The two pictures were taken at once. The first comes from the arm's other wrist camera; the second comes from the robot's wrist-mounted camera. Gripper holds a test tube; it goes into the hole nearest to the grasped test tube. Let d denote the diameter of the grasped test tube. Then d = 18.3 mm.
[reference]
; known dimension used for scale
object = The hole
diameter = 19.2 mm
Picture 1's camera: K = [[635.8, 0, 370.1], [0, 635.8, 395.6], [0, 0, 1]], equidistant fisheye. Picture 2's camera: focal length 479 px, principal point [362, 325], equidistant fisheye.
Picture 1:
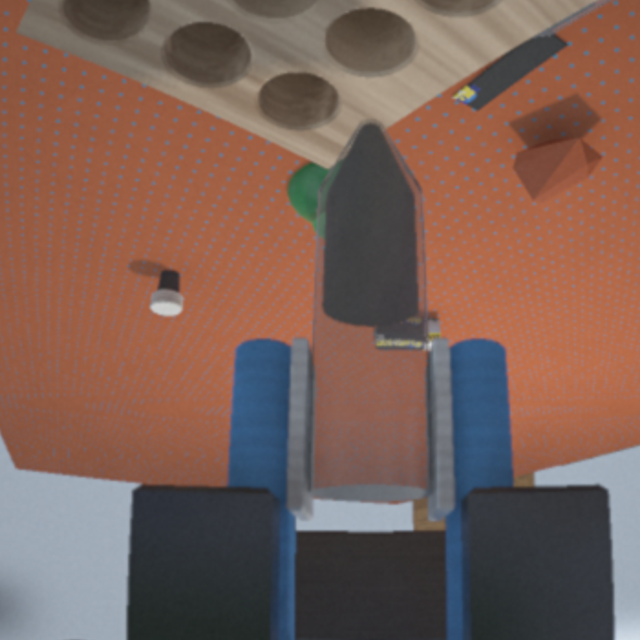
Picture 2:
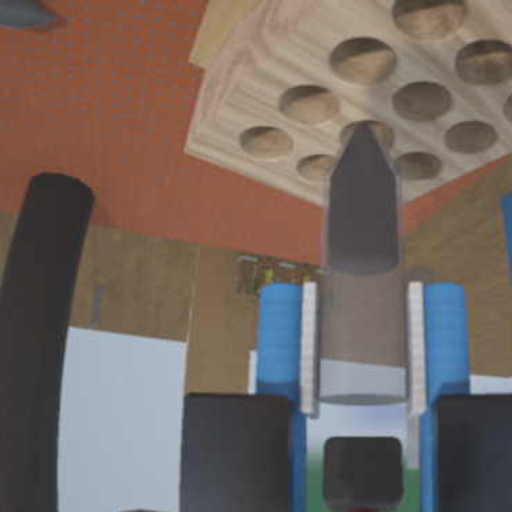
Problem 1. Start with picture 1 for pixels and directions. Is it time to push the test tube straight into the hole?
Yes. It's lined up and straight, so guide it straight in.
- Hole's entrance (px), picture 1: [370, 43]
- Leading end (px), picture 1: [370, 126]
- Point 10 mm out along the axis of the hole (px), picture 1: [370, 75]
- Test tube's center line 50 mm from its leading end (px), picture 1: [370, 377]
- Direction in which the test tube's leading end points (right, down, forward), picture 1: [0.00, -0.96, 0.29]
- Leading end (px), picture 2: [362, 126]
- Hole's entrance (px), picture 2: [362, 63]
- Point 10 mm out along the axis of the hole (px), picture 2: [362, 87]
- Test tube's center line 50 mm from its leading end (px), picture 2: [362, 314]
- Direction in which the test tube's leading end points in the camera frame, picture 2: [0.00, -0.96, 0.29]
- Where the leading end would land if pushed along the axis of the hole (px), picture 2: [362, 63]
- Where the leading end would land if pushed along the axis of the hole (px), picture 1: [370, 43]
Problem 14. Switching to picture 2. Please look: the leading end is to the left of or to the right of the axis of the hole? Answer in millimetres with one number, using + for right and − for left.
0.0
